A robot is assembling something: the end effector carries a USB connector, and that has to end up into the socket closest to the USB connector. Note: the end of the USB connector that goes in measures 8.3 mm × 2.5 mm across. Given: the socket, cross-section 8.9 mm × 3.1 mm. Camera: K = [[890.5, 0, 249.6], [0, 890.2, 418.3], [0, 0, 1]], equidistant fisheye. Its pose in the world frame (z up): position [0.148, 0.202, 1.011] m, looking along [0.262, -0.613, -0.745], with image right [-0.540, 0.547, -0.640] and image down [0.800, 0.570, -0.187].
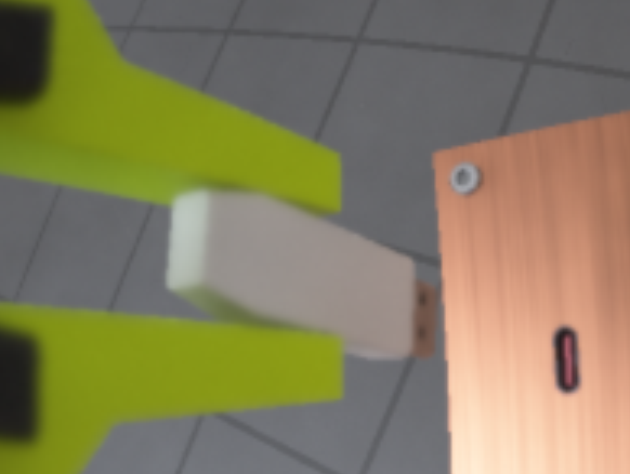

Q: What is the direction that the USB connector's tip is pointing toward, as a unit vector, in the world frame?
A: [-0.09, -0.04, -1.00]
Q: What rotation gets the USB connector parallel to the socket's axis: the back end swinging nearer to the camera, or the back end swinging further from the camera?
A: Nearer
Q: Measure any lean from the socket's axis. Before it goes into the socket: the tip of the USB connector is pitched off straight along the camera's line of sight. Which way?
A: Toward the lens
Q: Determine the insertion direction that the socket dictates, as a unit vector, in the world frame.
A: [-0.14, -0.11, -0.98]
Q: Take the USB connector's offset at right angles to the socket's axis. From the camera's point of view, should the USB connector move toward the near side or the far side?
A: Toward the near side.
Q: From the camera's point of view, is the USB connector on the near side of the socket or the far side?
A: The far side.
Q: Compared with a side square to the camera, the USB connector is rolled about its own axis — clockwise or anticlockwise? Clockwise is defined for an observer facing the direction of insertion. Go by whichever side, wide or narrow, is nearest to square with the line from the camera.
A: Anticlockwise
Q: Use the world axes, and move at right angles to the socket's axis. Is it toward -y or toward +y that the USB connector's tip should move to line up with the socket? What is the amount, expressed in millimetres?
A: +y, 5 mm
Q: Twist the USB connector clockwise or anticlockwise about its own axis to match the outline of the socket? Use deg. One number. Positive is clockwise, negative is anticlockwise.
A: -3
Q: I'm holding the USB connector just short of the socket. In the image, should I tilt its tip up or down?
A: Up
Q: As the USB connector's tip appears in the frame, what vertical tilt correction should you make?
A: Tip tilted up
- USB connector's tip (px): (427, 322)
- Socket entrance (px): (566, 360)
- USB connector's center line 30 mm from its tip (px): (242, 257)
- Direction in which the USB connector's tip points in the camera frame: [0.66, 0.09, 0.74]
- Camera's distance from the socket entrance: 12.5 cm
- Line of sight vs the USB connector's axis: 33°
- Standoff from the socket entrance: 32 mm
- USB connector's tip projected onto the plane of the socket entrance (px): (536, 344)
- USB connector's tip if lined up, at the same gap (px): (465, 341)
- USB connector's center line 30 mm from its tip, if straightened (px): (249, 288)
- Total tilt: 5°
